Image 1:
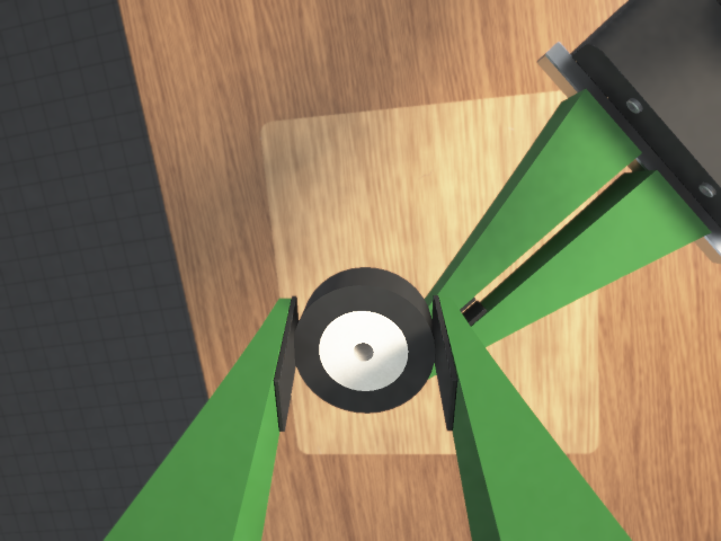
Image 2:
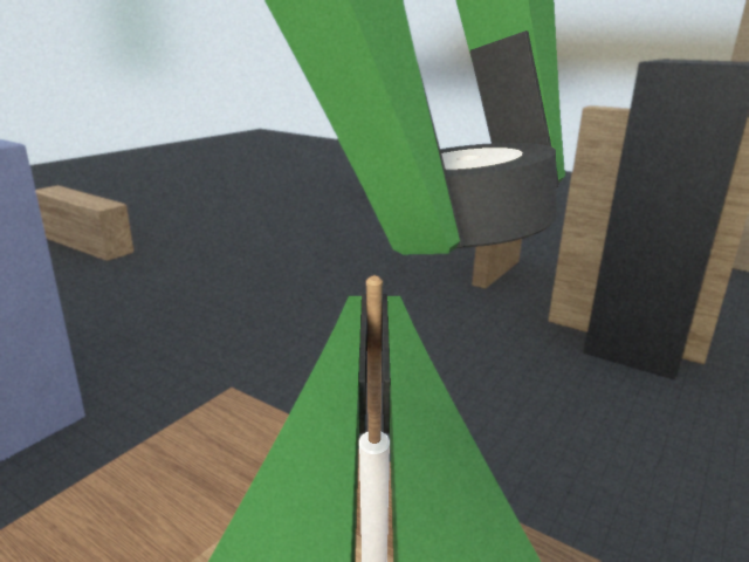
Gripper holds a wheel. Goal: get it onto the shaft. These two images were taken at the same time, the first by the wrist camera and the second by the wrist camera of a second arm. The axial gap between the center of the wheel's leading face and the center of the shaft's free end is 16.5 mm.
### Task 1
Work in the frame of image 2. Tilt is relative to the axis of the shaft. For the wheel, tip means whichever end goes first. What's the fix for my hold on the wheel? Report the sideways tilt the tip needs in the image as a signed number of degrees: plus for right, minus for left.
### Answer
-8°
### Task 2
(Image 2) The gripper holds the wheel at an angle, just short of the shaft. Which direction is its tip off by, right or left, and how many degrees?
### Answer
Right, 8 degrees
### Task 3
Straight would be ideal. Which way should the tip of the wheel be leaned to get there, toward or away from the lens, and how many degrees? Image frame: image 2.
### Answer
Away from the lens, 12°
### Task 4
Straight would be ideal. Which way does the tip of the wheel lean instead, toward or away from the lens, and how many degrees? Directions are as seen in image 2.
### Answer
Toward the lens, 12°
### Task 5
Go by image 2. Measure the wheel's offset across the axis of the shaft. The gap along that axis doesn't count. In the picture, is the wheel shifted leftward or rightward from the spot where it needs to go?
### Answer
It's shifted rightward.
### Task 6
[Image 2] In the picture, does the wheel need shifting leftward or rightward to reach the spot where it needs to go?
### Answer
It needs shifting leftward.
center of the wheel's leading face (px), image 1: (367, 327)
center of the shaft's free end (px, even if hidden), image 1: (413, 371)
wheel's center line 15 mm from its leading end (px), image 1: (363, 351)
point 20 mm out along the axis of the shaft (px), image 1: (419, 390)
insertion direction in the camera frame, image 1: [0.01, -0.10, 1.00]
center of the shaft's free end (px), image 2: (374, 278)
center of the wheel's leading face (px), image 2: (472, 222)
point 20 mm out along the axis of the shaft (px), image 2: (374, 207)
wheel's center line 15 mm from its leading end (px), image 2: (468, 159)
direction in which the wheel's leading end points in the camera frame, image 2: [0.13, 0.93, 0.36]
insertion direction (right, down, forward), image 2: [0.00, 0.83, 0.55]
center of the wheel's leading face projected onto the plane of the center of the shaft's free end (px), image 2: (466, 280)
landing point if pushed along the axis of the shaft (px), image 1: (366, 317)
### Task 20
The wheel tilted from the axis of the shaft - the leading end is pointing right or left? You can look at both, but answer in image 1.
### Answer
right
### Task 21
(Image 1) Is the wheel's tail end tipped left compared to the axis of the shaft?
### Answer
yes
